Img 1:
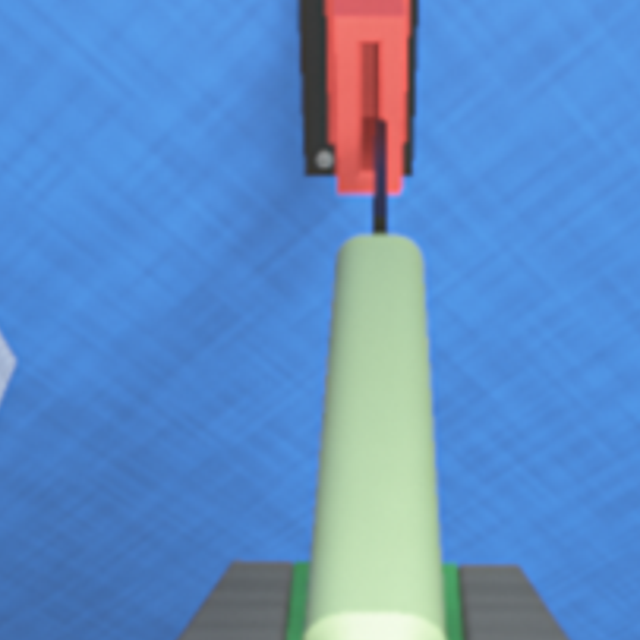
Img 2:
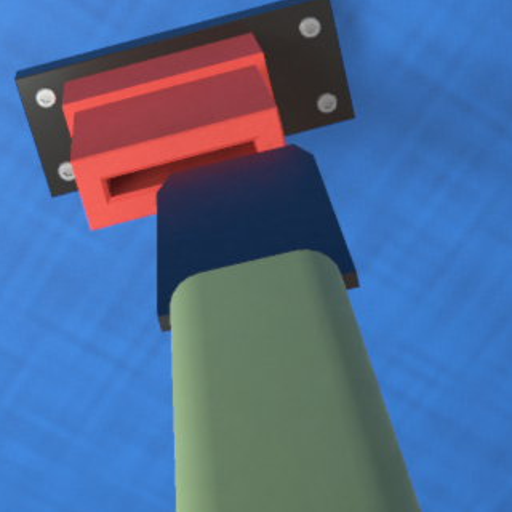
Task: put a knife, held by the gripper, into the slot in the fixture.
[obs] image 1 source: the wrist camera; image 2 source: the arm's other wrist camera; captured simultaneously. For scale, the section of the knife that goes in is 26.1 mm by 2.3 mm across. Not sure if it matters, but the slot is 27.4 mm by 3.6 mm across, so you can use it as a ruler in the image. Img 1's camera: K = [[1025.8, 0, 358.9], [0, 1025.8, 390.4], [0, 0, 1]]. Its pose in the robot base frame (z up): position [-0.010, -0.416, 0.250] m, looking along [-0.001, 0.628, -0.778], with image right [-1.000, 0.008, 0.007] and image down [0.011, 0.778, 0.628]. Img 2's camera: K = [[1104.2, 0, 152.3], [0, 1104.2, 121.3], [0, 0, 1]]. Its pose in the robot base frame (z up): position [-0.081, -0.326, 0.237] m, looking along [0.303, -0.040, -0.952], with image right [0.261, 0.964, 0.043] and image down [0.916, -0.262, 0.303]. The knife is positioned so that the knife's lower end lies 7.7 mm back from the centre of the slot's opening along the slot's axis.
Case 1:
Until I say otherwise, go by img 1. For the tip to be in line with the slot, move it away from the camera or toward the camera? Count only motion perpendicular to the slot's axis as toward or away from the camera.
Toward
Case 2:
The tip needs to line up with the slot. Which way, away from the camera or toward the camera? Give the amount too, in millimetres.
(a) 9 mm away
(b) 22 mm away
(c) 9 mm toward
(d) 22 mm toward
c
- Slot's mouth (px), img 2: (183, 170)
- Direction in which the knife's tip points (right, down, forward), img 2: [0.00, -0.34, 0.94]
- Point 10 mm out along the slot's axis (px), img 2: (187, 191)
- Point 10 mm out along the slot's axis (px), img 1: (370, 133)
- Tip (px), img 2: (232, 161)
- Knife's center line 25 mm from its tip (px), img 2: (244, 225)
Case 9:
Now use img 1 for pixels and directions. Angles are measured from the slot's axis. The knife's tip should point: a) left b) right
a
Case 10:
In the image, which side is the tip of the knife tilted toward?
Right
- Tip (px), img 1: (380, 168)
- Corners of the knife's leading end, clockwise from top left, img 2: (170, 173), (293, 143), (295, 150), (172, 179)
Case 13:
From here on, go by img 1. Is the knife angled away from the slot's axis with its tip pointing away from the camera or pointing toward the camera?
Away
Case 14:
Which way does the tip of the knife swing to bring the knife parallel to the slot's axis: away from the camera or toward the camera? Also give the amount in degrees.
3.0° toward
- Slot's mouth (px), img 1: (369, 111)
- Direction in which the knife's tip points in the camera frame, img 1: [0.02, -0.59, 0.81]
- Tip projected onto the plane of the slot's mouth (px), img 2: (227, 146)
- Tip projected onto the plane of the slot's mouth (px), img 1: (379, 151)
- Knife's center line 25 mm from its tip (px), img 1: (379, 225)
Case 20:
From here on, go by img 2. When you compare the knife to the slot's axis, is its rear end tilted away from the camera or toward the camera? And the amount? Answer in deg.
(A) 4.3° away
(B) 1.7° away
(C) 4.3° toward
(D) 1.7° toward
B
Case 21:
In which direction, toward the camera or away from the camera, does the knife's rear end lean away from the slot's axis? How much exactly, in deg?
1.7° away
